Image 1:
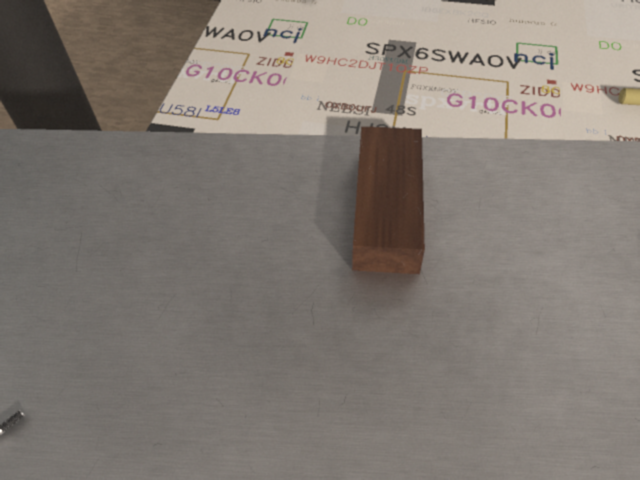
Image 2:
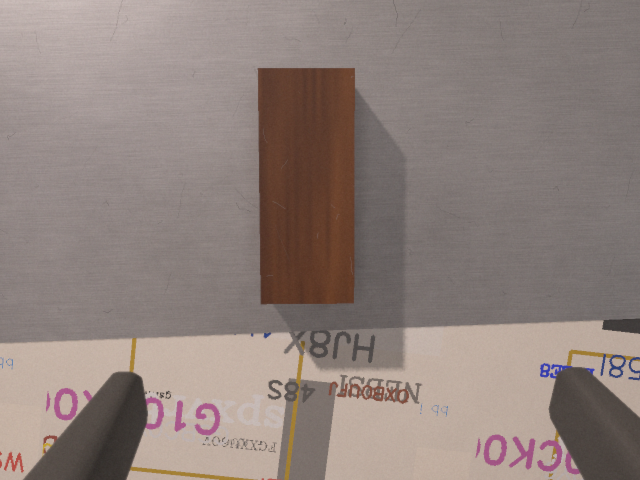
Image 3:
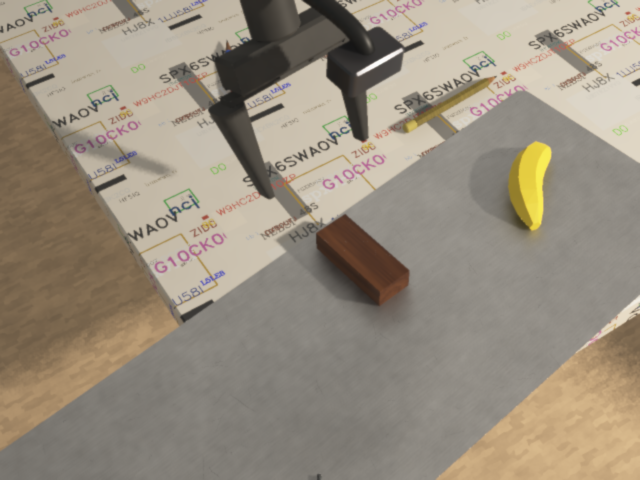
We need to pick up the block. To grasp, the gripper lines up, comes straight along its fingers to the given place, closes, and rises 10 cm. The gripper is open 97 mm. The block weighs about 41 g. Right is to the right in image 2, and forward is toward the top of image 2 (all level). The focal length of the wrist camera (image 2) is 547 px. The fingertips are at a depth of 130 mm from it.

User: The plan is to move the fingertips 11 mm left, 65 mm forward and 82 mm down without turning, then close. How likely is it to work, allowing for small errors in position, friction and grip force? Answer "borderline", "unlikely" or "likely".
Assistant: likely
